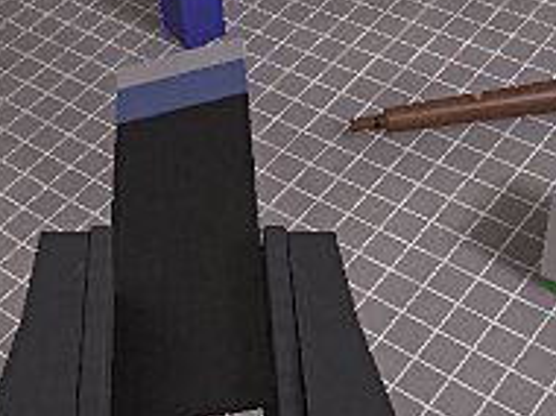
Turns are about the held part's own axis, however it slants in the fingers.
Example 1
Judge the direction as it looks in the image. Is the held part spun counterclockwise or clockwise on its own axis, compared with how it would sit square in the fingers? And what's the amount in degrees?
Counterclockwise, 18°
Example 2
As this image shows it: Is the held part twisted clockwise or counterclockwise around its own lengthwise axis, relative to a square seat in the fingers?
Counterclockwise
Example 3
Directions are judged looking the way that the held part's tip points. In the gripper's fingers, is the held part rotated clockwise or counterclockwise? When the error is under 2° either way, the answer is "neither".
Counterclockwise
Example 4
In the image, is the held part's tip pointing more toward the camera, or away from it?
Away
